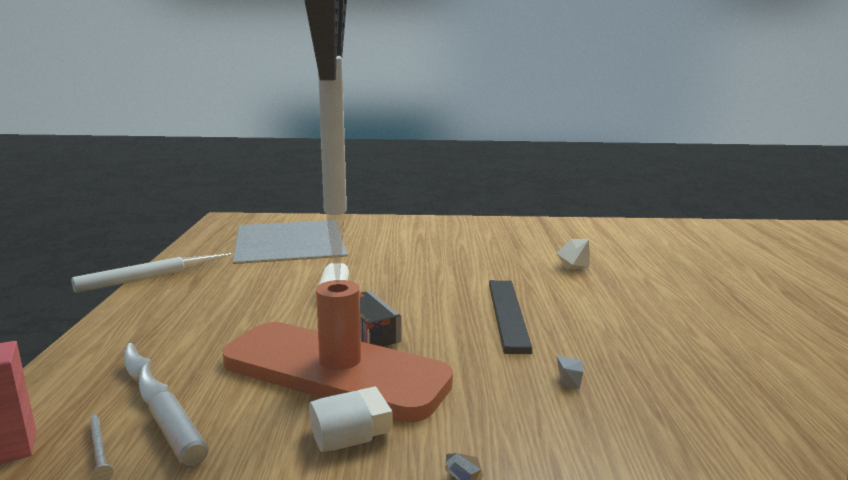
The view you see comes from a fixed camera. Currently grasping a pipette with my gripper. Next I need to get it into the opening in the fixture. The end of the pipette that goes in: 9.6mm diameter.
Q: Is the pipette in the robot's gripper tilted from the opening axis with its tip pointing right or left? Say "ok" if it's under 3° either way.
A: ok
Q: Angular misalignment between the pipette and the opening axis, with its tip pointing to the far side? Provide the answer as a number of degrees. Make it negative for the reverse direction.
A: 0
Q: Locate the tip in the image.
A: (337, 282)
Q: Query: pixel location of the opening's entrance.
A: (337, 288)
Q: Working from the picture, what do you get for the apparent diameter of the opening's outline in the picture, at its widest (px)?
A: 21 px
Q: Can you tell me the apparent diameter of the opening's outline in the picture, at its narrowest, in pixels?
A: 8 px
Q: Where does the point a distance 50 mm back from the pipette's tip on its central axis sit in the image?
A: (334, 190)
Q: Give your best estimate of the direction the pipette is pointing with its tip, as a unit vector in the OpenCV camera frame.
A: [-0.01, 0.95, 0.32]
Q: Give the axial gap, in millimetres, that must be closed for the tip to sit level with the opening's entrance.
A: 3.2 mm
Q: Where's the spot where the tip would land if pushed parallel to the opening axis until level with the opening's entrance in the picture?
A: (338, 288)
